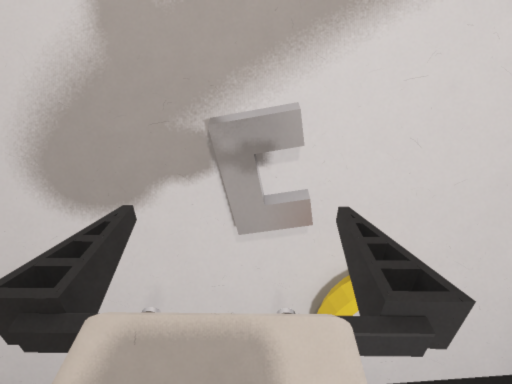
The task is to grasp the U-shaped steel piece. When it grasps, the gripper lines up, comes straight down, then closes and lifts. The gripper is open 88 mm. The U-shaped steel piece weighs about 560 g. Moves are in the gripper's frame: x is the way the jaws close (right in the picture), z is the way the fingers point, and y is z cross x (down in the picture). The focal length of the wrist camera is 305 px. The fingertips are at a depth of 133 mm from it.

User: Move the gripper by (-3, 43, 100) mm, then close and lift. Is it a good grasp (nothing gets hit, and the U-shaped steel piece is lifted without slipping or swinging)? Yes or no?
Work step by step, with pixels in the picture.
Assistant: Open fingertips: (186, 179) and (298, 179)
Their height above the table: 10 mm
Way in: clear.
The fingers overlap it by 5 mm from their tips.
Width at the pads: 29 mm
Once gripped, the pads press on it about 10° from head-on.
Weight: about 560 g
Center of mass: (259, 176), 15 mm horizontally from the middle of where it's gripped
The pads can hold that.
Answer: Yes
